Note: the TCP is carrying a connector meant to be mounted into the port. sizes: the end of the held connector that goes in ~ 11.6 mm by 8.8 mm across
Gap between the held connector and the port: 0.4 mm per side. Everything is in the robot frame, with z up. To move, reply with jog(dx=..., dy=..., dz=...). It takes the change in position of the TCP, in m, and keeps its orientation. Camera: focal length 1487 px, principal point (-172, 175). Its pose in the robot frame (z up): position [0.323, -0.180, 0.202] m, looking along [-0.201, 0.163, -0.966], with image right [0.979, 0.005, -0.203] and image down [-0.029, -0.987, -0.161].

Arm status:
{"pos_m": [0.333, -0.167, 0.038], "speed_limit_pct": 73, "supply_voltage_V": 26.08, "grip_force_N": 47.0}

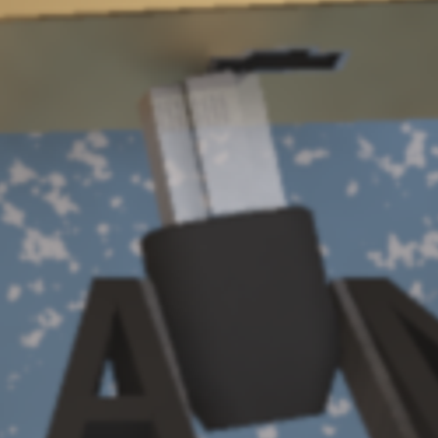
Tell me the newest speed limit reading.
73%
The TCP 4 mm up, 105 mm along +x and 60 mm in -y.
jog(dx=0.105, dy=-0.060, dz=0.004)
